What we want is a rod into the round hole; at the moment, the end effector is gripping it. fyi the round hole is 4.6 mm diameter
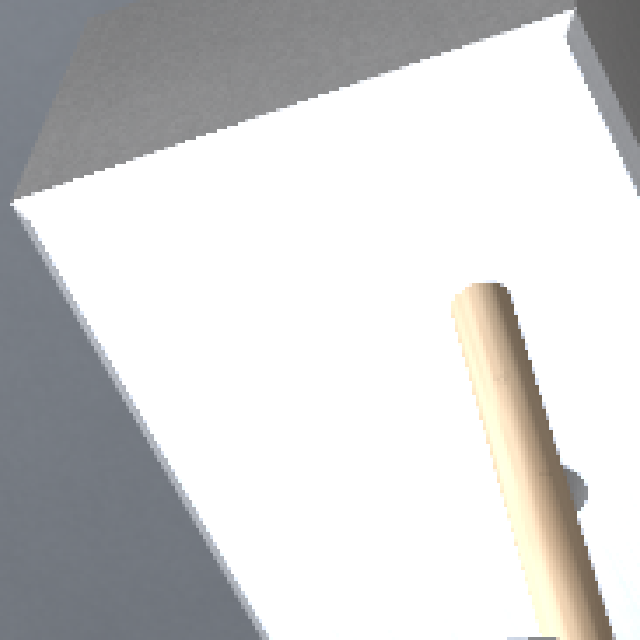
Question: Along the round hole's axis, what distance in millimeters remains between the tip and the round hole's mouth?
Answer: 0.9 mm
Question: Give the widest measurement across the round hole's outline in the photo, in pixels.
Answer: 68 px
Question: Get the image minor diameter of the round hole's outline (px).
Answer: 55 px
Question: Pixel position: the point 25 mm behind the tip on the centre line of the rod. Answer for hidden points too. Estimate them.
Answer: [570, 613]
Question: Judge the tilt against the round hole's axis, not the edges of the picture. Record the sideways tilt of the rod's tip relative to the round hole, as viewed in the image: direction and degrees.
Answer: Left, 18°
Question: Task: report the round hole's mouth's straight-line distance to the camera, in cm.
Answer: 20.0 cm
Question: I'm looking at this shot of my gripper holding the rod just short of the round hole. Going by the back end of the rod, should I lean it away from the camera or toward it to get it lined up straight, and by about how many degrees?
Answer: Toward the camera, 12°
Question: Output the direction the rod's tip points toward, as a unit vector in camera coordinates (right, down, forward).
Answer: [-0.28, -0.60, 0.75]
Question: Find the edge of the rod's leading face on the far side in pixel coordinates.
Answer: [476, 325]
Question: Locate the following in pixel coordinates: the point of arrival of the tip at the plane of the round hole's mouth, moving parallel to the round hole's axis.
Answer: [481, 295]
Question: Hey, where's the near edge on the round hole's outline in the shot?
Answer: [557, 464]
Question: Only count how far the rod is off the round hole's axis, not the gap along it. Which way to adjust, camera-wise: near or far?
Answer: Far.
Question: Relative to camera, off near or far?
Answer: Near
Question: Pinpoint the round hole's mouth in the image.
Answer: [553, 492]
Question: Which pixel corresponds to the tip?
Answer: [480, 303]
